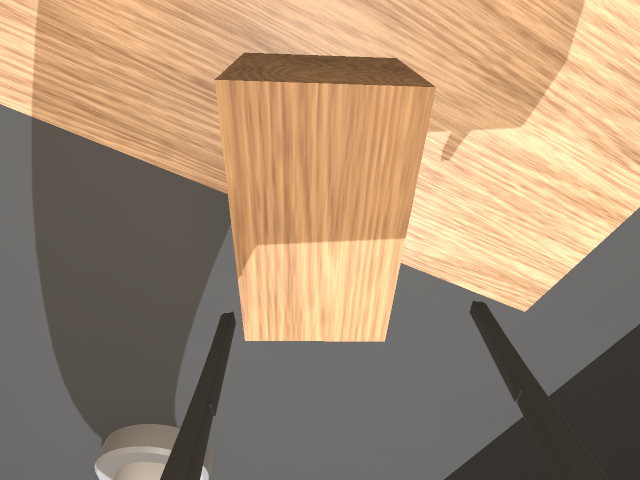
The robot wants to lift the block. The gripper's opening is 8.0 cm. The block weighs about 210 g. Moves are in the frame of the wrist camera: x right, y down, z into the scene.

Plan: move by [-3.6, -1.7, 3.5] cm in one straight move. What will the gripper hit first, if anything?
The block

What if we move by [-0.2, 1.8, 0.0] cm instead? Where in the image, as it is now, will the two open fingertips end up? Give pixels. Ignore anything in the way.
[229, 370] and [465, 359]

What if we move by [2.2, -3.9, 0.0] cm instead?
[300, 200] and [536, 190]
